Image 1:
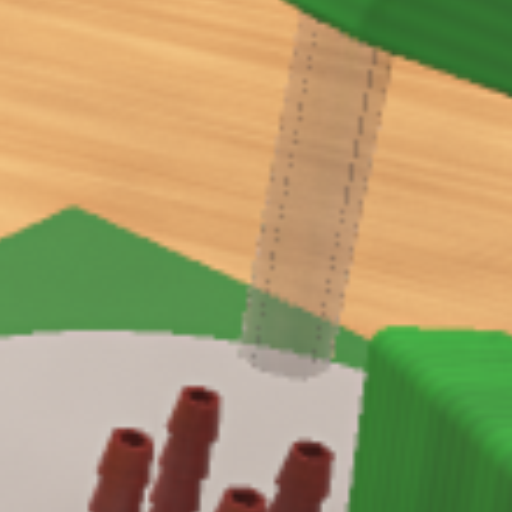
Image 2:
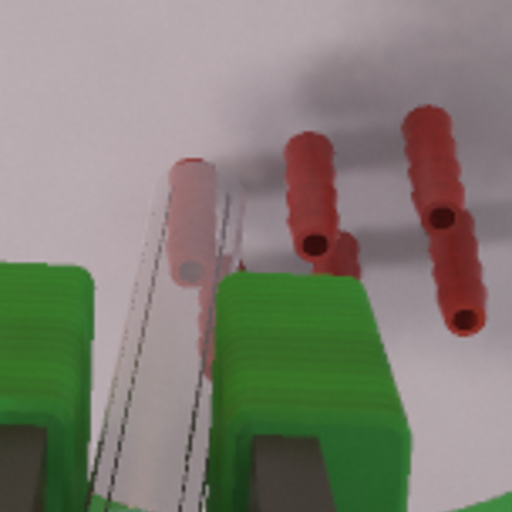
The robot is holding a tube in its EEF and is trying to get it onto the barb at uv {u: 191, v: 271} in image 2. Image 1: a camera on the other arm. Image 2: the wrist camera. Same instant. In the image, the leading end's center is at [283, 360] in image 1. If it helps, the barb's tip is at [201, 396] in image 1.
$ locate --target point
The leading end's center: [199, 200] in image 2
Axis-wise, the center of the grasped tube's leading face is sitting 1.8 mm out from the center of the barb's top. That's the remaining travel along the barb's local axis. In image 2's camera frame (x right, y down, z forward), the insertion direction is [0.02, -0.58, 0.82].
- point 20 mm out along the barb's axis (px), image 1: [262, 155]
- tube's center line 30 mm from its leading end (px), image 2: [151, 466]
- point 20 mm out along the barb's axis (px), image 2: [188, 441]
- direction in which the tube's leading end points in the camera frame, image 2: [0.11, -0.57, 0.82]
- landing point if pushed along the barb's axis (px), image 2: [199, 186]
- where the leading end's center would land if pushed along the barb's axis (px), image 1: [277, 380]

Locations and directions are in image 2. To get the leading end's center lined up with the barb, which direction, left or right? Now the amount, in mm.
left, 0.5 mm

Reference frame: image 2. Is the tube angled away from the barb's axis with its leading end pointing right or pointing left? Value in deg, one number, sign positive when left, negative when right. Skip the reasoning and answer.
-5

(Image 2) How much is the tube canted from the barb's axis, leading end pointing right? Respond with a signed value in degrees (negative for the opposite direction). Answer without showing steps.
+5

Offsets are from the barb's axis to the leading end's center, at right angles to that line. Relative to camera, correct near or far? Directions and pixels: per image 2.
Far

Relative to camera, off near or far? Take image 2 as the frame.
Near

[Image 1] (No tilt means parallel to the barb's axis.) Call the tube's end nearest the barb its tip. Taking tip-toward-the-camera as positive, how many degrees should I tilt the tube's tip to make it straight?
-4 degrees

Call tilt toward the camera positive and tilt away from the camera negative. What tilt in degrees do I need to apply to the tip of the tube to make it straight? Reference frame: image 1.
-4°
